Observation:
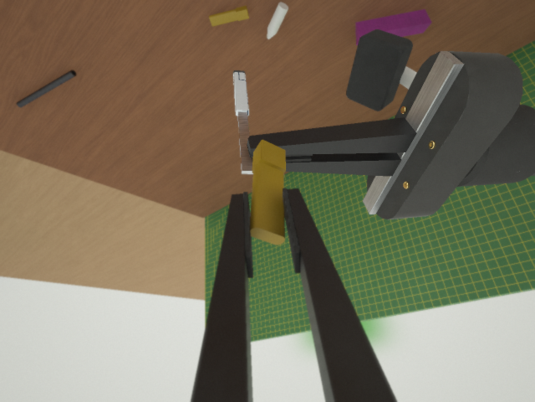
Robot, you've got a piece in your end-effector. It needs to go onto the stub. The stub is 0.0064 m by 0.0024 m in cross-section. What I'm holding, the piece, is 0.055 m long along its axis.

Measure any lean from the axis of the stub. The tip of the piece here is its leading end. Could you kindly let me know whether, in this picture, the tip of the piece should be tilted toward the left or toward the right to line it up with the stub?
The tip should be tilted toward the left.
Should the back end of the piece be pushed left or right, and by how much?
Right, 7°
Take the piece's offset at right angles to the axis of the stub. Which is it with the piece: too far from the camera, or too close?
Too close to the camera, 14.5 mm.
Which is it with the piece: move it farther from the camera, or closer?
Move it farther from the camera, 14.5 mm.
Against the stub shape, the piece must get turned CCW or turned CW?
CCW
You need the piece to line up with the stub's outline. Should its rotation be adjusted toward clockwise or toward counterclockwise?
It should be adjusted toward counterclockwise.
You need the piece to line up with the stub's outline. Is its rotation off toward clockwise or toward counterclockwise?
It's off toward clockwise.
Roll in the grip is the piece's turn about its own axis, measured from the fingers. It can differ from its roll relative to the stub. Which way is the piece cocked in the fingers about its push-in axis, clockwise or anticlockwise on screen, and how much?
clockwise, 32°
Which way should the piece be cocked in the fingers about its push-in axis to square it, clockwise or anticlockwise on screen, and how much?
anticlockwise, 32°
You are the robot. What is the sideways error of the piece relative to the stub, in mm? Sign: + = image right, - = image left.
+12.9 mm
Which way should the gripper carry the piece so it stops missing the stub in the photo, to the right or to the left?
It should carry it to the left.
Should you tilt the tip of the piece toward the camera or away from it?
toward
